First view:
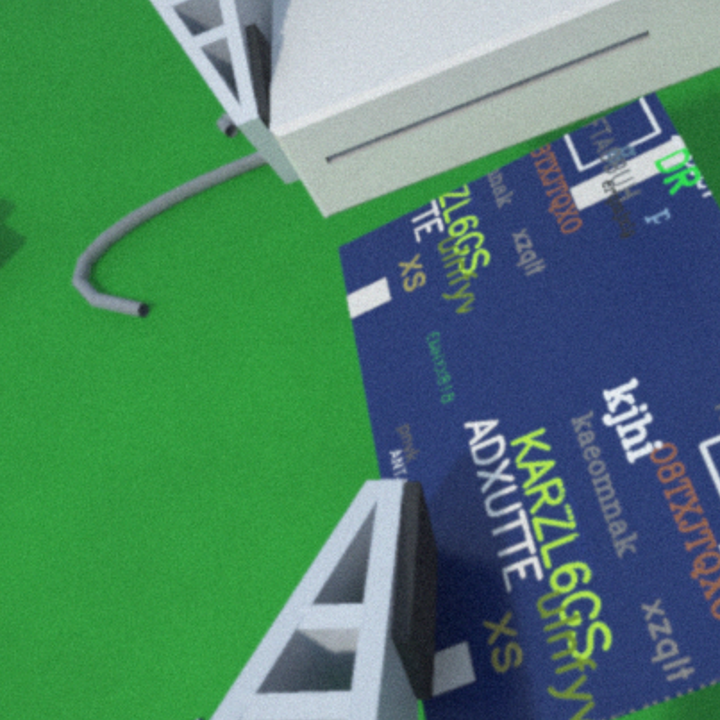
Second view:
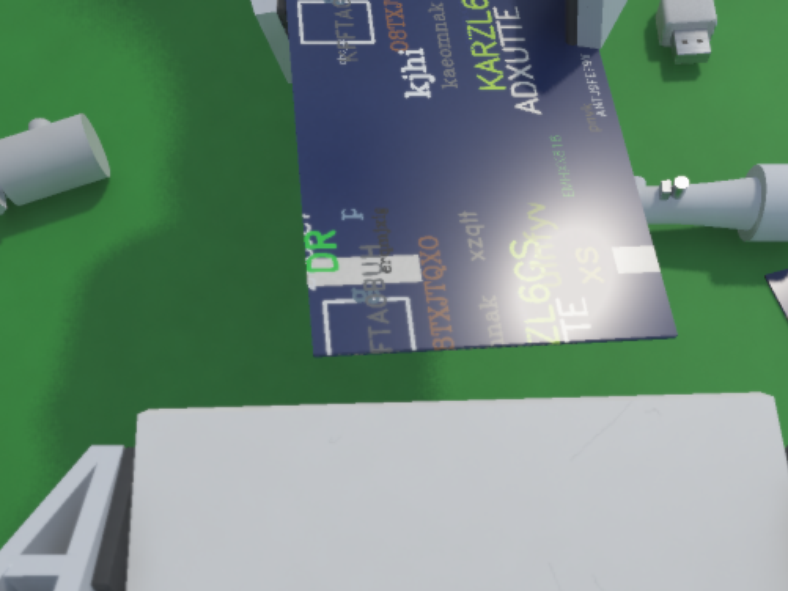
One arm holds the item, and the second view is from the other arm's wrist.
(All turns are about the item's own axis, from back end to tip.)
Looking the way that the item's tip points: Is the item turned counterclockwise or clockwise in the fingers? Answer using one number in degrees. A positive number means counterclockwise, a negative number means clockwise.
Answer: 18
